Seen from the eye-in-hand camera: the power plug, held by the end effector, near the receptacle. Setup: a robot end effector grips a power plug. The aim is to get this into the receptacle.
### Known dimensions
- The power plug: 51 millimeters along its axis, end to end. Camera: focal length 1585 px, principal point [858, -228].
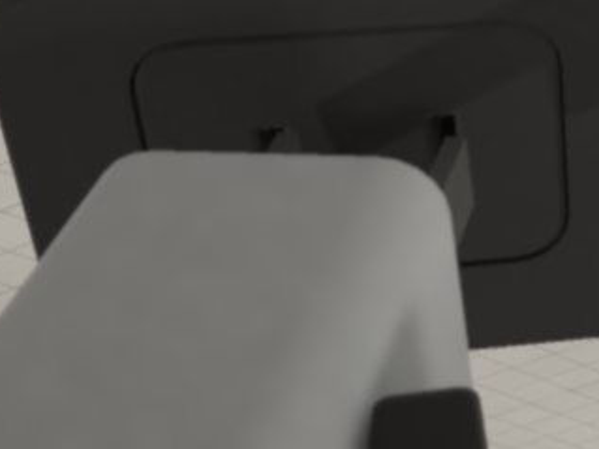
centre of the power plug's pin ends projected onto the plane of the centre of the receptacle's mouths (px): [381, 139]
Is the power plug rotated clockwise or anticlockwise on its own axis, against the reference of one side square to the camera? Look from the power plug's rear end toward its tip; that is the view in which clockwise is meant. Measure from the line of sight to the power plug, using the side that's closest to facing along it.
anticlockwise
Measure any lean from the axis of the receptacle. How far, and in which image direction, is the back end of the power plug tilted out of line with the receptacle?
13° to the left
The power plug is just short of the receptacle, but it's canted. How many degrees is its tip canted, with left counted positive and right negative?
-13°
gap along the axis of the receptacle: 2.9 mm
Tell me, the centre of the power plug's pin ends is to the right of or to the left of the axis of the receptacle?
right
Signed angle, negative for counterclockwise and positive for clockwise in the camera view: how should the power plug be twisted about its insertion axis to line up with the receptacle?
3°
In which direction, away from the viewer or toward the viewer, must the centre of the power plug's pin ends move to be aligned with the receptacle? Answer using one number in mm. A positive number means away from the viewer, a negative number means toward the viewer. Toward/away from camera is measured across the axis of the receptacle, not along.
2.1
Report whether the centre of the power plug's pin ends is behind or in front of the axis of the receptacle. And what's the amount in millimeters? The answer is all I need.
2.1 mm in front
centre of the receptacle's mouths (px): [361, 158]
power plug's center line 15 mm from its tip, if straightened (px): [358, 320]
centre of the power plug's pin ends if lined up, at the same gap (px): [357, 185]
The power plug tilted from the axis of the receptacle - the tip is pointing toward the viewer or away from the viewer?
away
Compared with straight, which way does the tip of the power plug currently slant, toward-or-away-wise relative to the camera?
Away from the camera
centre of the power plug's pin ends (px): [378, 165]
